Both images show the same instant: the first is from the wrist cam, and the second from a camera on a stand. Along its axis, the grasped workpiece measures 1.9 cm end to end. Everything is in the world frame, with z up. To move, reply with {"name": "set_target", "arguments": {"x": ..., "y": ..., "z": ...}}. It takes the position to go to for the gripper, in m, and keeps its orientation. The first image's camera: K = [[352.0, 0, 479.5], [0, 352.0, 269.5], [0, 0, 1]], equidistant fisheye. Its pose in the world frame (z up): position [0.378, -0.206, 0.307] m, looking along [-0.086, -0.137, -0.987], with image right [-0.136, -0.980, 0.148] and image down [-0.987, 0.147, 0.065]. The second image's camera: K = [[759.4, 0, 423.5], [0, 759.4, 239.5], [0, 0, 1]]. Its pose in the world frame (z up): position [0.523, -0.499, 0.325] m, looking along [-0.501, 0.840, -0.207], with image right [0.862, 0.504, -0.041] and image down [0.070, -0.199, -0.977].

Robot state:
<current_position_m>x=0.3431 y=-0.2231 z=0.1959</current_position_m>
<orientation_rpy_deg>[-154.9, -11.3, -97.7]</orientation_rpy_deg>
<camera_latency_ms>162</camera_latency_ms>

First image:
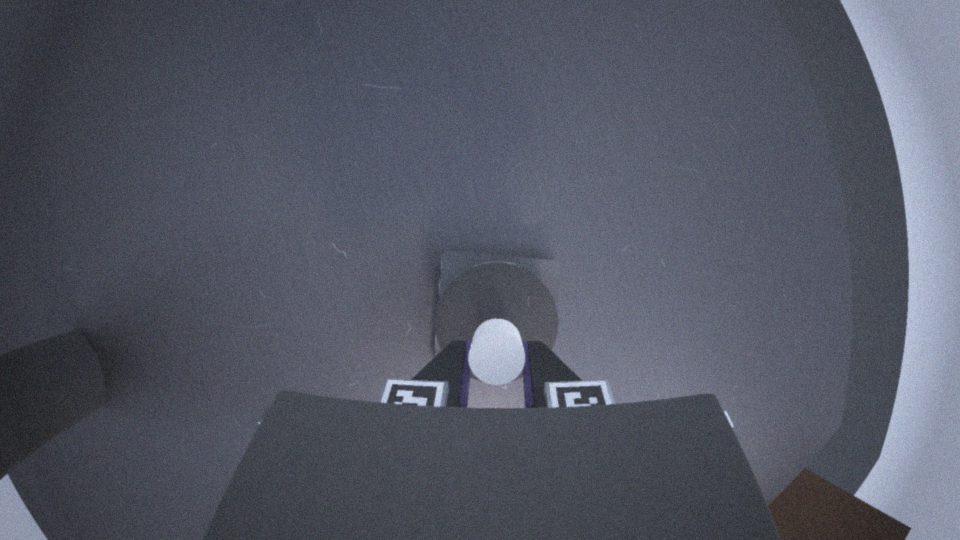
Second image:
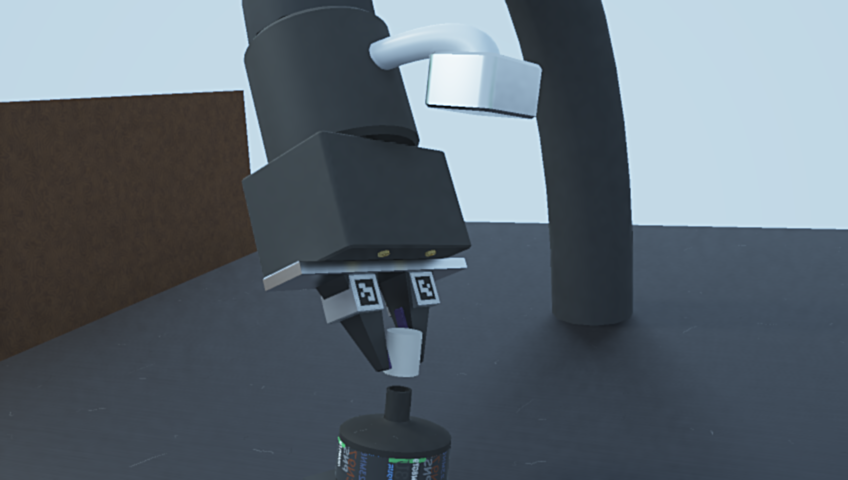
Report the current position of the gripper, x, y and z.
x=0.3431 y=-0.2231 z=0.1959
